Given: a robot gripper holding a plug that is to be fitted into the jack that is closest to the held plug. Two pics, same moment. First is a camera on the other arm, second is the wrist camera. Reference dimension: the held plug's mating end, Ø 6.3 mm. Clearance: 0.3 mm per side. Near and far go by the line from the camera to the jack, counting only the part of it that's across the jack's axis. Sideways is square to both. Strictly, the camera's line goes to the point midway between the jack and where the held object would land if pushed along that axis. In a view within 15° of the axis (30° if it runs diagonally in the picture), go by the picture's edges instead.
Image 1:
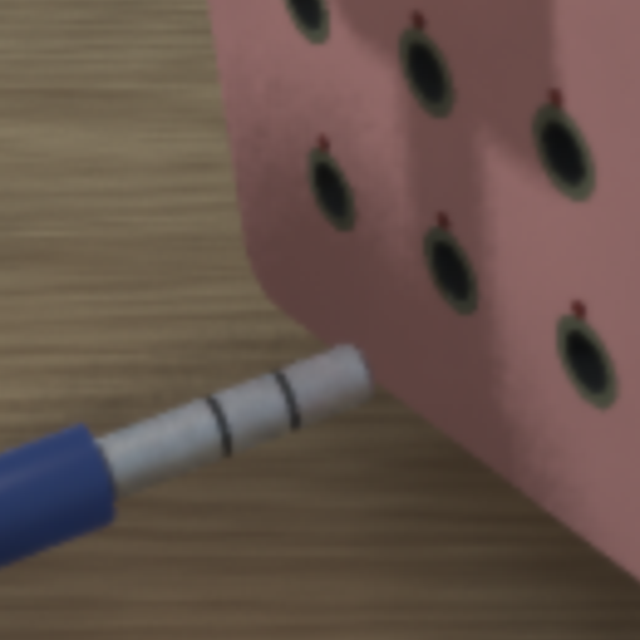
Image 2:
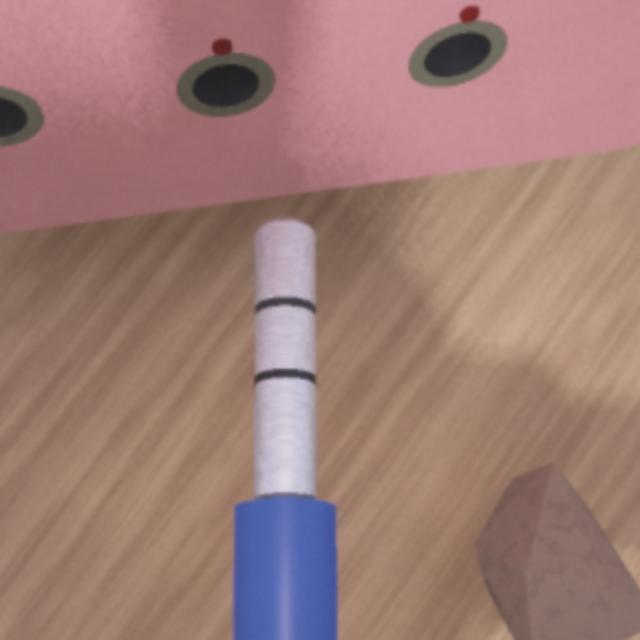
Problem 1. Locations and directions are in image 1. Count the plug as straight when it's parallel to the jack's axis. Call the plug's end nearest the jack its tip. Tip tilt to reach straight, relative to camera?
6° away from the camera.
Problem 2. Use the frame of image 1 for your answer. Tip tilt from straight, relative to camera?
6° toward the camera.
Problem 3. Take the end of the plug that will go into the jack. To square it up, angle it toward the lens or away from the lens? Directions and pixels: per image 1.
Away from the lens
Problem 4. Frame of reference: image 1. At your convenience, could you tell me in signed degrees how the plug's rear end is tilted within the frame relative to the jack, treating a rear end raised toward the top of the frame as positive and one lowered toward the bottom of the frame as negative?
+5°
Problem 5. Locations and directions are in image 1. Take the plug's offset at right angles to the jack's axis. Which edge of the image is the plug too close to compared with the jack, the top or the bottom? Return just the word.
bottom
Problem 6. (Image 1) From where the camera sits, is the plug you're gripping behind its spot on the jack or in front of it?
In front
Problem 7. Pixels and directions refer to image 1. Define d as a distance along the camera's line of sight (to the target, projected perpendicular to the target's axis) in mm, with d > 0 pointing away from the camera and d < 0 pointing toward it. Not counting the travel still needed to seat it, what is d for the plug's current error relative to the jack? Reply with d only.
-1.2
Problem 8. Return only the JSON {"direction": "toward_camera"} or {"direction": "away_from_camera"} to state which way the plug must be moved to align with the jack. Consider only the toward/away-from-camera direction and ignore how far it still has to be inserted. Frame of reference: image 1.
{"direction": "away_from_camera"}
